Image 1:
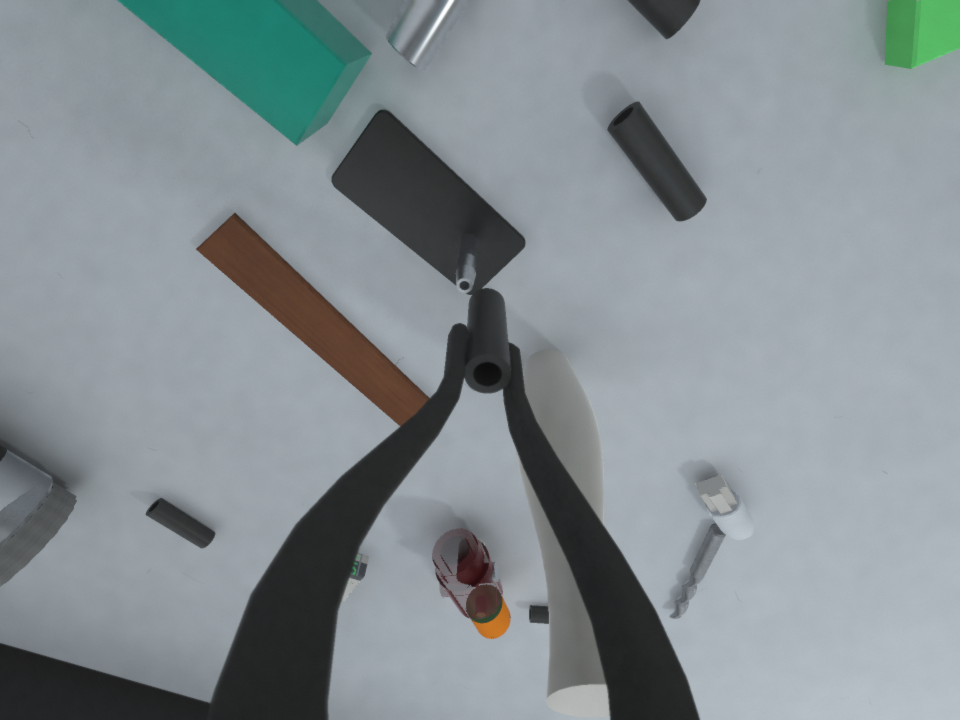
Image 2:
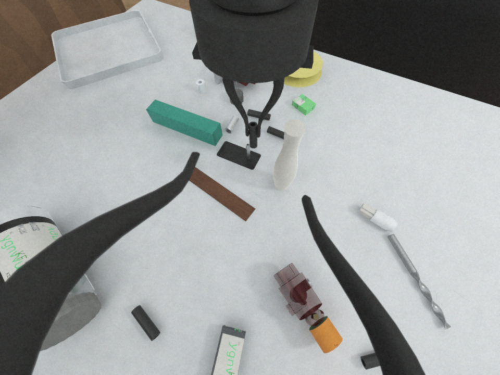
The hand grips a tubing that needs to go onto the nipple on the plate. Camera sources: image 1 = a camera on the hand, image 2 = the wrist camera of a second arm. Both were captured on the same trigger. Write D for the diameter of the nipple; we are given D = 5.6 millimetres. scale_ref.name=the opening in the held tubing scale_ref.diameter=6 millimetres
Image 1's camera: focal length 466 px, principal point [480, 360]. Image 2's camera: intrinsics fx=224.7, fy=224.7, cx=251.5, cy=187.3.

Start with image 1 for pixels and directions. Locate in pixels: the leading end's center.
[486, 304]
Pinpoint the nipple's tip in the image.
[464, 285]
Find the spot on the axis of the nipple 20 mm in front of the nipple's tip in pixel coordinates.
[459, 327]
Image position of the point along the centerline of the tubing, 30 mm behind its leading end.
[487, 364]
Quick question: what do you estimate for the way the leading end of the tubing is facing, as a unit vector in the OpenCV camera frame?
[0.01, -0.52, 0.85]
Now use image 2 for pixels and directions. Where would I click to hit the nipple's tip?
[247, 144]
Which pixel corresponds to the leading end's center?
[253, 145]
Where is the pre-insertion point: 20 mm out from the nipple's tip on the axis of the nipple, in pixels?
[247, 134]
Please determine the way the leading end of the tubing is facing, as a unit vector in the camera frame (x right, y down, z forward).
[0.02, 0.53, 0.85]
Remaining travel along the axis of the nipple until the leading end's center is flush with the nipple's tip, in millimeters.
1.7 mm
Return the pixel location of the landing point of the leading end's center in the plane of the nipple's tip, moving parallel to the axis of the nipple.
[253, 146]
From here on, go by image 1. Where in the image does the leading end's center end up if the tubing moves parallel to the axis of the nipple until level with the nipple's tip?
[486, 301]
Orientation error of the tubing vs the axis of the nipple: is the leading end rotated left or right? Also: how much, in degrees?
Left, 1°
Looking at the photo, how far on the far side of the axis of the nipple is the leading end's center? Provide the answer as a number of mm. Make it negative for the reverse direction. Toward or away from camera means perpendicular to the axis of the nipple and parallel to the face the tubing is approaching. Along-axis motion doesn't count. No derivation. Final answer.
+4.3
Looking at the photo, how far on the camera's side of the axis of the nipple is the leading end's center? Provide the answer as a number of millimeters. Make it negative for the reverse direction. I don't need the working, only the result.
-4.3
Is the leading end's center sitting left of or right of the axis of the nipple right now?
Right
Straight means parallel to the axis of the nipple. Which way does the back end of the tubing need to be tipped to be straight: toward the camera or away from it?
The back end needs to be tipped away from the camera.
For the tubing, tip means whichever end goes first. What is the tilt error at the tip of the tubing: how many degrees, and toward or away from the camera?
6° away from the camera
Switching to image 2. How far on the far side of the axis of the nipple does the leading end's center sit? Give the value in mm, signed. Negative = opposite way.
-2.9
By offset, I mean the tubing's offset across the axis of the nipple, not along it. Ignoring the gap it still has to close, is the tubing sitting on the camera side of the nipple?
Yes
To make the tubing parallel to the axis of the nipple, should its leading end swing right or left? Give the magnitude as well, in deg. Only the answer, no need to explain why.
Left, 1°
